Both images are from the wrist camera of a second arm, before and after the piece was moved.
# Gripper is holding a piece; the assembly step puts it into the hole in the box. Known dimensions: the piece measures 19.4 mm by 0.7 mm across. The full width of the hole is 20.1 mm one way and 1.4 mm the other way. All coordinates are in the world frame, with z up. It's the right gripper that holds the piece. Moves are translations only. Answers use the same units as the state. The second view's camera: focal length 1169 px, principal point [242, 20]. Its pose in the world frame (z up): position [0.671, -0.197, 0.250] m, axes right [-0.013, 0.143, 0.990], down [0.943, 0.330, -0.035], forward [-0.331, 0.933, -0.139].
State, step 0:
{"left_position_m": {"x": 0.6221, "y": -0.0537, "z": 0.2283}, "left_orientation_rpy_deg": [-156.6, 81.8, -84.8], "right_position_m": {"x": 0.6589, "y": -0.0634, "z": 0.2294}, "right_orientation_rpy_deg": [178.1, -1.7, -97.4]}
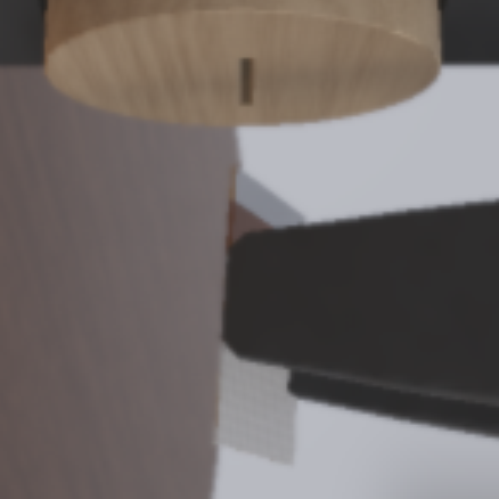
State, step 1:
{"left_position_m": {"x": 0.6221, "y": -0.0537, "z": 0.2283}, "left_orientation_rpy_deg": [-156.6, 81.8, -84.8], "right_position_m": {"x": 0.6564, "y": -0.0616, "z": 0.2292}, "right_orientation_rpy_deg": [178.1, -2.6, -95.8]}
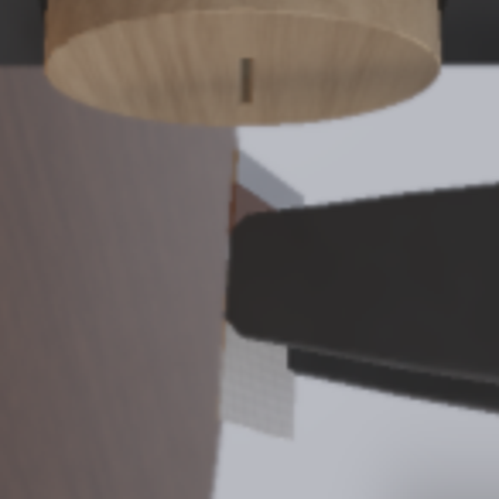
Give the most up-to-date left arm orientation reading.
[-156.6, 81.8, -84.8]
